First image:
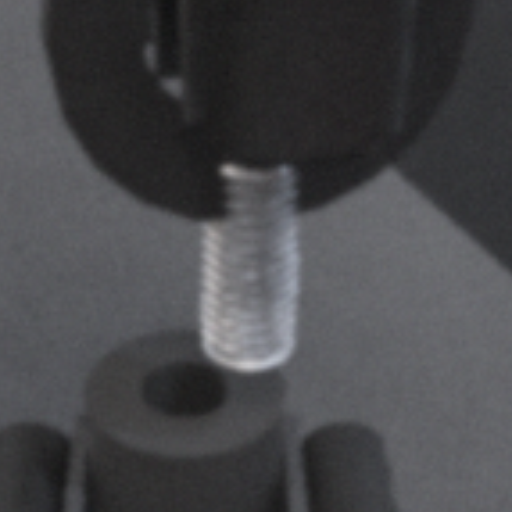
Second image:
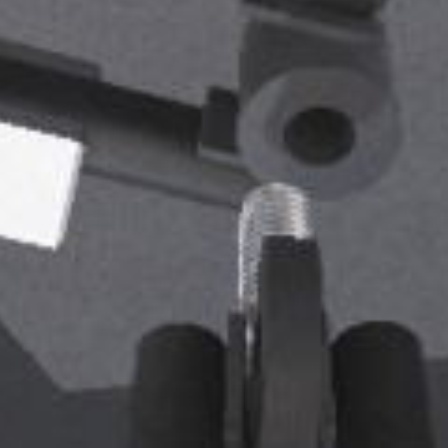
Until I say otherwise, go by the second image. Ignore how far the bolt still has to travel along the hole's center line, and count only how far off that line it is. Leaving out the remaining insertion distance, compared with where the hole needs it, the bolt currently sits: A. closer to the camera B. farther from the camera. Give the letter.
B
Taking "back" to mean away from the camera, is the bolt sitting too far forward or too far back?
too far back
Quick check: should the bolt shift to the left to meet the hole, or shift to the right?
It should shift to the right.
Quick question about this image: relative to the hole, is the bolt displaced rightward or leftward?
It's displaced leftward.
